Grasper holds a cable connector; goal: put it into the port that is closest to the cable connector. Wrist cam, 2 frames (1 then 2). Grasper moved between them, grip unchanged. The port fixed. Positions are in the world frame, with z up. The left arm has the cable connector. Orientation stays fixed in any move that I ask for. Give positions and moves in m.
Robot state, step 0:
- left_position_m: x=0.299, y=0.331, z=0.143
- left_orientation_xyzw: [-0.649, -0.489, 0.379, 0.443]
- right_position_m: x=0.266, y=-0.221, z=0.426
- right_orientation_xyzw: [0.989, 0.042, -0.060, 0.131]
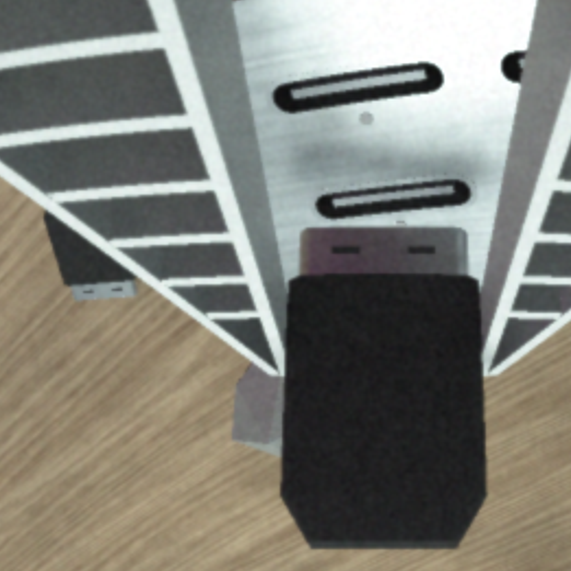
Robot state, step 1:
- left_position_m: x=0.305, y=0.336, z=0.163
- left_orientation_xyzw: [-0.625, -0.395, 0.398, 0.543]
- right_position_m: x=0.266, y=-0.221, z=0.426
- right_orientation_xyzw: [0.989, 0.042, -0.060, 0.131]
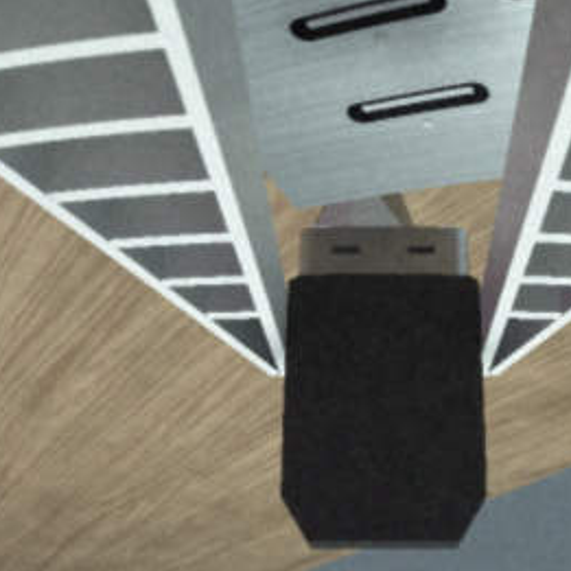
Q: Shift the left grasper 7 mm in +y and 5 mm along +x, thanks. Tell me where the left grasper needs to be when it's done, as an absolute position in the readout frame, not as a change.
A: x=0.310, y=0.343, z=0.163
